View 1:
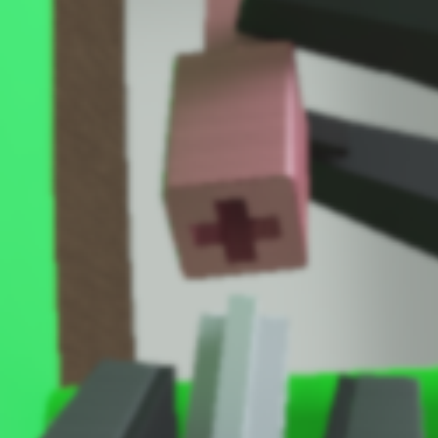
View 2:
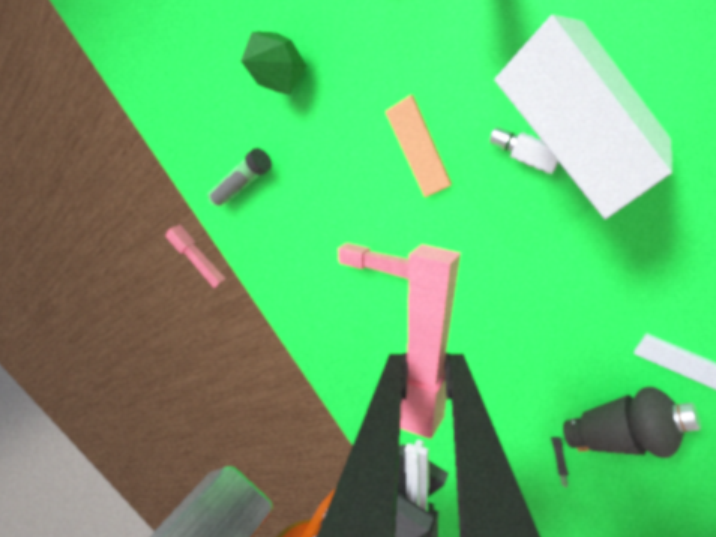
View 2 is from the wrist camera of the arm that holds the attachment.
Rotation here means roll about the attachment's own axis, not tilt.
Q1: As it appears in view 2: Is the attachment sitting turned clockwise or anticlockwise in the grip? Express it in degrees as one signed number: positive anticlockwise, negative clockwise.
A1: -24
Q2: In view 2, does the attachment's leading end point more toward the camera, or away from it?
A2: away
